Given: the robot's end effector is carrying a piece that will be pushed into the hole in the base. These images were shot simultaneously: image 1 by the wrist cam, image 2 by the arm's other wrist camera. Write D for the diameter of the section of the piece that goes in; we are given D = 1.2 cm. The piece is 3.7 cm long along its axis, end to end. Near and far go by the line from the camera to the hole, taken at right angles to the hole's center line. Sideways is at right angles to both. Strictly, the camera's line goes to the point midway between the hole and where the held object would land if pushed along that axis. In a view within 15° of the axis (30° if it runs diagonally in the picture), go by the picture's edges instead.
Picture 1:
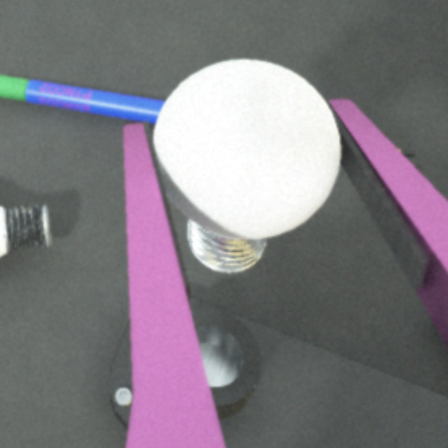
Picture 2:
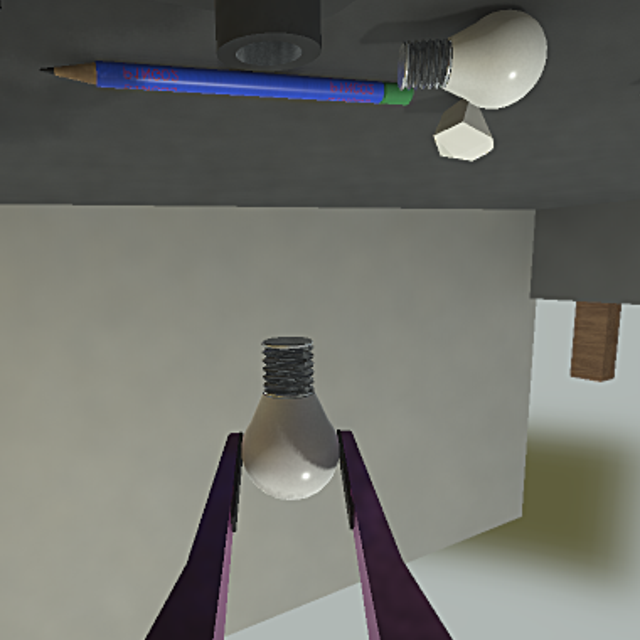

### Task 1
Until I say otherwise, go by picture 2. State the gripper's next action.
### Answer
Move the piece 2.0 mm left. Then guide it straight in.
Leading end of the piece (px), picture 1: (225, 239)
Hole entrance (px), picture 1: (212, 355)
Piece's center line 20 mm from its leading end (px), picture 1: (238, 173)
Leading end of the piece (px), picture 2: (287, 340)
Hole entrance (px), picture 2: (269, 54)
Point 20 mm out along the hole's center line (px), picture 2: (272, 159)
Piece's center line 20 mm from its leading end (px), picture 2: (289, 425)
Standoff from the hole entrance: 58.5 mm
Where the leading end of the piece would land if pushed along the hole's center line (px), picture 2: (279, 53)
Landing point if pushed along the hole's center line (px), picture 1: (203, 356)
